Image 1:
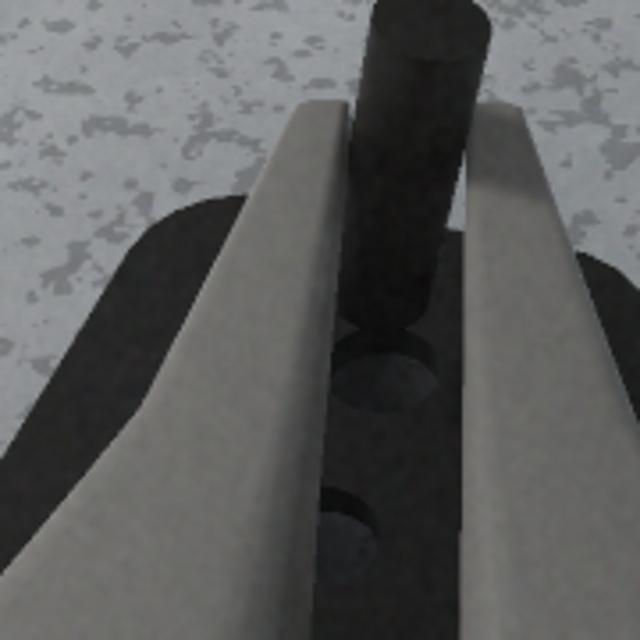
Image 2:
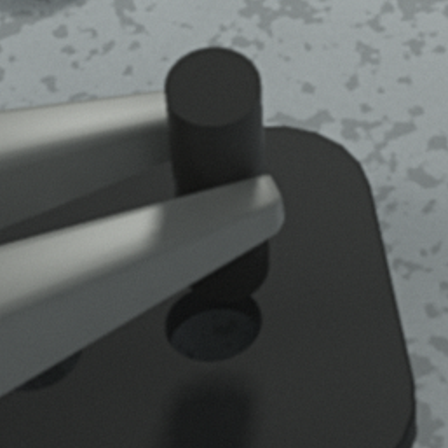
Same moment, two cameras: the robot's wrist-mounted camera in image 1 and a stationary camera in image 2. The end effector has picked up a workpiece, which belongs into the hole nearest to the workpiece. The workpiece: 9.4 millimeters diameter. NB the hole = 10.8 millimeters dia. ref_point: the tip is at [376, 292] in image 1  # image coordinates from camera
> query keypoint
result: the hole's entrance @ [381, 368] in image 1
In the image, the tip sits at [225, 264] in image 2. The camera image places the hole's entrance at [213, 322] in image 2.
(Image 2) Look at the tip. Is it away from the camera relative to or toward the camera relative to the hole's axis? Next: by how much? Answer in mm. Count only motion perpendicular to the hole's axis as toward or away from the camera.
Away, 1 mm

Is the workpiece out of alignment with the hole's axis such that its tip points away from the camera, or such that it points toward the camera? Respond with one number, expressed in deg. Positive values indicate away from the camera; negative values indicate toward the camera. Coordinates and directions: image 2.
10.0

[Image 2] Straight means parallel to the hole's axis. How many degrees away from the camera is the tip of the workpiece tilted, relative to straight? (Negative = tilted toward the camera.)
10.0°

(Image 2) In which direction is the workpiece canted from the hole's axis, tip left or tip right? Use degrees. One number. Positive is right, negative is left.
-1.9

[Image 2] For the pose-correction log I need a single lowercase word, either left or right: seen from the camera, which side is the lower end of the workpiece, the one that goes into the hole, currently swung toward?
left
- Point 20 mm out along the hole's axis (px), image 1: [369, 222]
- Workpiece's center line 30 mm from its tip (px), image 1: [427, 44]
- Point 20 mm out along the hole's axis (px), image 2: [194, 196]
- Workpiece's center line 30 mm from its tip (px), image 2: [213, 99]
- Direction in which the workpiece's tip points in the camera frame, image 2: [0.00, 0.65, 0.76]
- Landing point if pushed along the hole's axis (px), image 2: [232, 315]
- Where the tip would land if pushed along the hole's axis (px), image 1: [381, 350]

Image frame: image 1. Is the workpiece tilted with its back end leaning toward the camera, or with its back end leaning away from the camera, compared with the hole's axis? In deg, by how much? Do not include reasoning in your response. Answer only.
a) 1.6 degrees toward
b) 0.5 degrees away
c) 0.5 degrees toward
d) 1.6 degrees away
a

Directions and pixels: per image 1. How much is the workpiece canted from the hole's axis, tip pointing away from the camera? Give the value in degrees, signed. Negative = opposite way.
1.6
